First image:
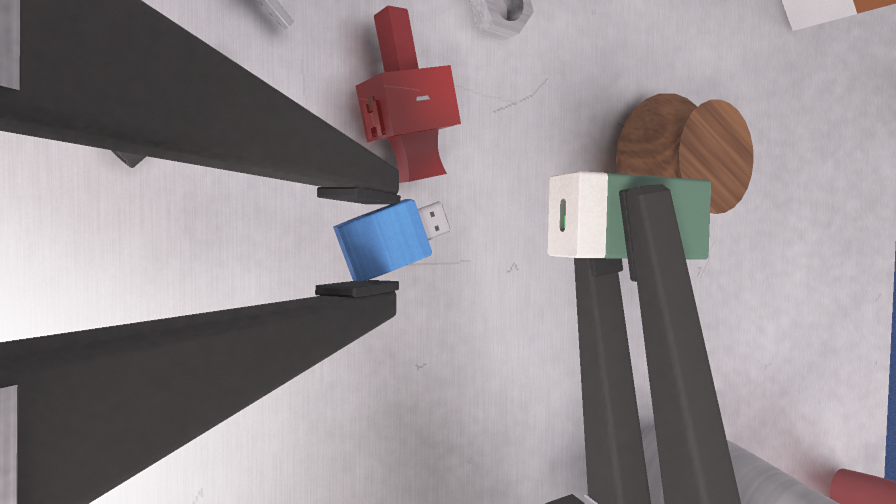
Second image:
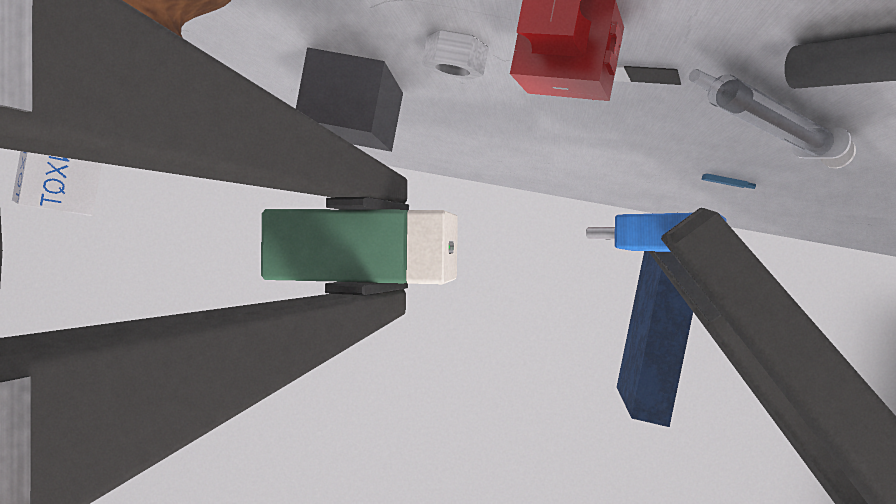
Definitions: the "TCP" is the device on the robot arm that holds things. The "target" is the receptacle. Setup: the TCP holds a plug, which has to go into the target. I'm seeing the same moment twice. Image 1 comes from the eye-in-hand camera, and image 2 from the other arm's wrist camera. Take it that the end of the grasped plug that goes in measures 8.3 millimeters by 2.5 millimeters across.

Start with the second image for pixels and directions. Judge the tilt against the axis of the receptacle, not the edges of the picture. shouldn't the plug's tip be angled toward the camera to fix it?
yes
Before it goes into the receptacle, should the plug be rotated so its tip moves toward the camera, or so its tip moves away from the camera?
It should be rotated so its tip moves toward the camera.
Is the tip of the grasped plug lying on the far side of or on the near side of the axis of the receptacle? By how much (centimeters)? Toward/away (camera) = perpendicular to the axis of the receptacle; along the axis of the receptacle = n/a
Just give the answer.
near side, 0.13 cm
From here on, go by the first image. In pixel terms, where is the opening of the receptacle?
(562, 215)
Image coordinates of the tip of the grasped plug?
(445, 216)
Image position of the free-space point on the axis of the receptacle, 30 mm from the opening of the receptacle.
(454, 210)
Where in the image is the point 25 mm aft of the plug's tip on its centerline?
(351, 252)
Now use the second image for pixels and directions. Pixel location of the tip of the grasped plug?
(591, 233)
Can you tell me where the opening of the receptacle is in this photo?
(451, 247)
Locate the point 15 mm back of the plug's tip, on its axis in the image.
(662, 233)
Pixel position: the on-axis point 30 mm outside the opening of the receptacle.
(584, 249)
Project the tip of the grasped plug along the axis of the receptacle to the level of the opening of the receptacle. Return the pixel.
(450, 232)
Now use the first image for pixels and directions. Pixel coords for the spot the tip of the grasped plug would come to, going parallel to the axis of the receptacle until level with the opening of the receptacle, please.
(556, 220)
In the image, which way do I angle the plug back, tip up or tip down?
Tip down
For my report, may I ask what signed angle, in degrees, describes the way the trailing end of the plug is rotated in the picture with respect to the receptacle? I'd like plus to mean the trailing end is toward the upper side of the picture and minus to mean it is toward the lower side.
-22°
